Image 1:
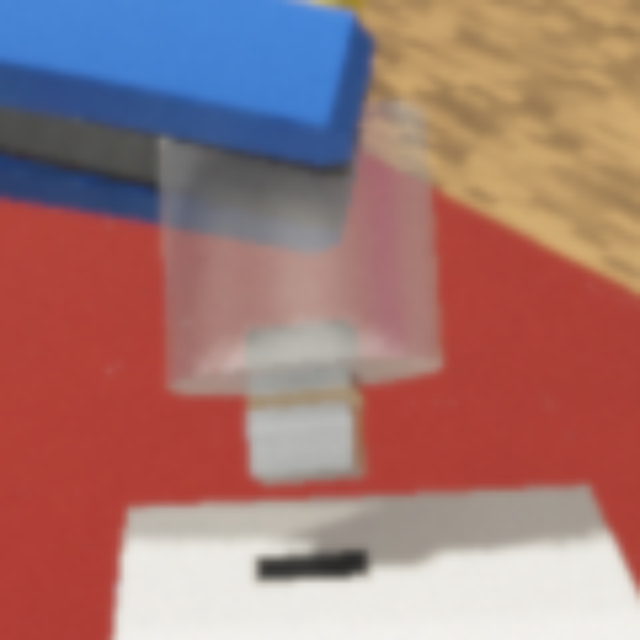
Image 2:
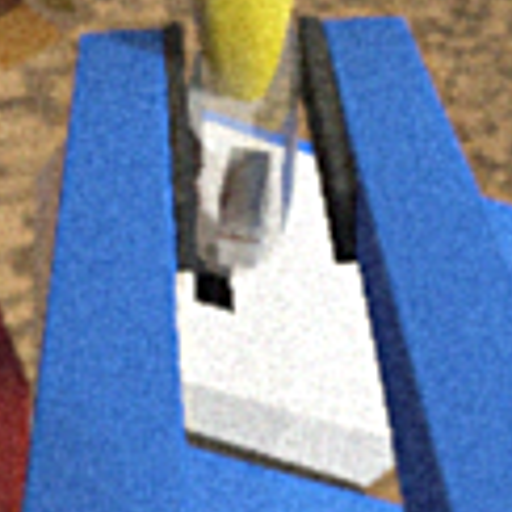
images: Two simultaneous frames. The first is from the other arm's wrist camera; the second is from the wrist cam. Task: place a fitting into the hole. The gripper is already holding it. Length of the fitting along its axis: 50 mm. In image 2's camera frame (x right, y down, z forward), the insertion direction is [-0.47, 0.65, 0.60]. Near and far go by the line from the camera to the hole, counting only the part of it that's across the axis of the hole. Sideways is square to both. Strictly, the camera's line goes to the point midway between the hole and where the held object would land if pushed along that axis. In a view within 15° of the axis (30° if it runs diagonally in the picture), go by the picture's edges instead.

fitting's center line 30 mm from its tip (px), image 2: (244, 15)
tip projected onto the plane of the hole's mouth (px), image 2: (211, 275)

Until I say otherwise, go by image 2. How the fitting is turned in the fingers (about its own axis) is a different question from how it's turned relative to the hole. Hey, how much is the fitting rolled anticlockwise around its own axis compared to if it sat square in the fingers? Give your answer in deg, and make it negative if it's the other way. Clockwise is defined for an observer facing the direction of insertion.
-14
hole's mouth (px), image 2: (212, 275)
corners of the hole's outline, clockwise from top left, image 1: (252, 554), (367, 549), (372, 578), (254, 584)
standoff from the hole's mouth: 6.2 mm
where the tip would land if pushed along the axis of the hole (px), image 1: (312, 565)

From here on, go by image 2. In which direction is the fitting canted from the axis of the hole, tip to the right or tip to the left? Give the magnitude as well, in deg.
right, 24°

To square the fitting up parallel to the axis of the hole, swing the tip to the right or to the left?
left
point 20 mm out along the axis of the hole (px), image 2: (326, 156)
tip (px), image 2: (244, 240)
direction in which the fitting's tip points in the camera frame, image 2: [0.05, 0.73, 0.68]
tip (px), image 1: (308, 476)
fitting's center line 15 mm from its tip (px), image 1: (297, 246)
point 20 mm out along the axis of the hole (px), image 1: (299, 265)

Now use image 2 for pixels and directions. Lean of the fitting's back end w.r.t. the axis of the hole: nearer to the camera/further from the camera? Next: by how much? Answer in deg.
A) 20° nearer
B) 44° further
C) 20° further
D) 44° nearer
A

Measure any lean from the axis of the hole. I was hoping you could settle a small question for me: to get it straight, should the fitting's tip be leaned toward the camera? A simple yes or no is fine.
Yes
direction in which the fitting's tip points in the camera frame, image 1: [0.04, 0.99, -0.16]

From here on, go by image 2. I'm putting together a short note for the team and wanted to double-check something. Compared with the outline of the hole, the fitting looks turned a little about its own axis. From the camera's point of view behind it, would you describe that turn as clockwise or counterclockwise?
Clockwise
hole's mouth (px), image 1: (311, 566)
